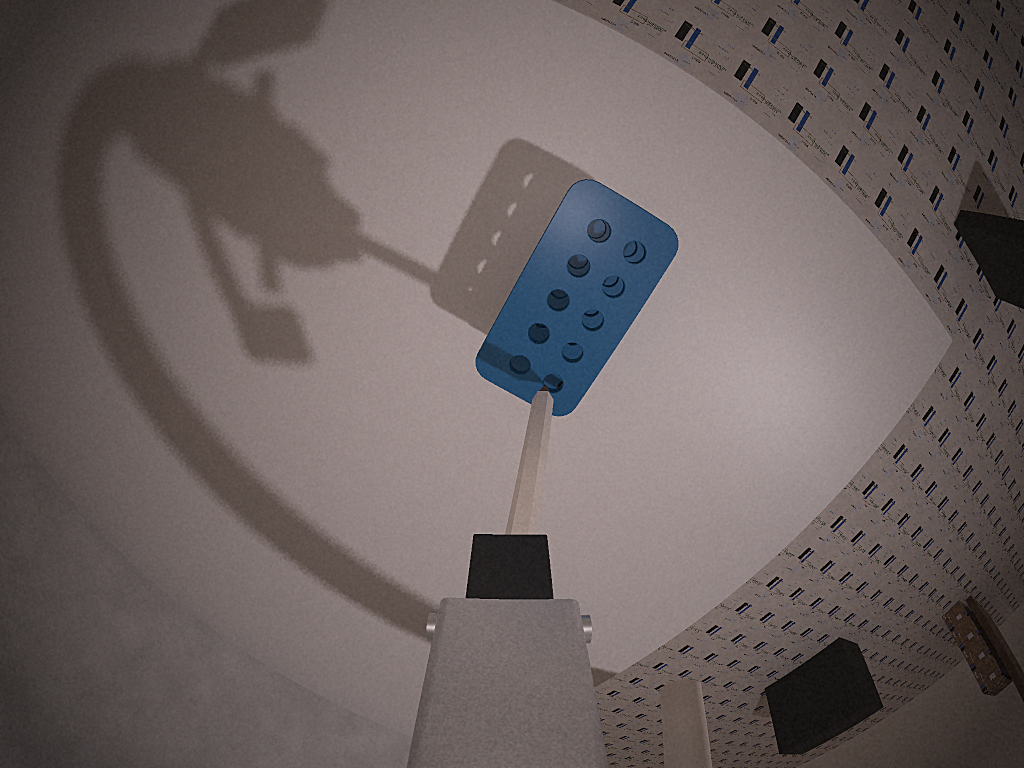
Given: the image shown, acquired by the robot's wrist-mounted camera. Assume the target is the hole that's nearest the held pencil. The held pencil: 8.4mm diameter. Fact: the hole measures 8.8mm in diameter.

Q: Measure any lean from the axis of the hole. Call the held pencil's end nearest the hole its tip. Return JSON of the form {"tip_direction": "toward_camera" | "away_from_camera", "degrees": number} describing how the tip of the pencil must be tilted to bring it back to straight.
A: {"tip_direction": "away_from_camera", "degrees": 3}
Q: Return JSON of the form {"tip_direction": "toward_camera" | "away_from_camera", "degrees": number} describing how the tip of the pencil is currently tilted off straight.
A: {"tip_direction": "toward_camera", "degrees": 3}
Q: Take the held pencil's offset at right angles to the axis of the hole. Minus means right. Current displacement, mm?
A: 3 mm
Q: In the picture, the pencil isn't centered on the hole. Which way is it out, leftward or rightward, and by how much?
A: Leftward, 3 mm
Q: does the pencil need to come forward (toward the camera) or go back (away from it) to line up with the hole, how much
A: forward, 1 mm
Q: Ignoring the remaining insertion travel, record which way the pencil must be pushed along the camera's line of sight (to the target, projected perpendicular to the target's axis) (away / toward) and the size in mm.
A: Toward, 1 mm
